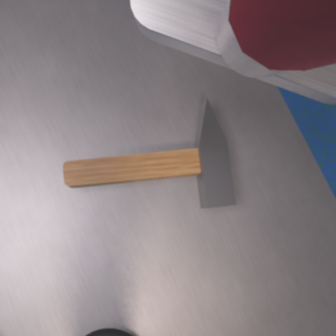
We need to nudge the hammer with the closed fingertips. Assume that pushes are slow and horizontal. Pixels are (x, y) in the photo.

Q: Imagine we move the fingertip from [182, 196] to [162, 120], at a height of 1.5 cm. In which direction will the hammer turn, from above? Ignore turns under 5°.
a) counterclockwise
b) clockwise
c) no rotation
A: b
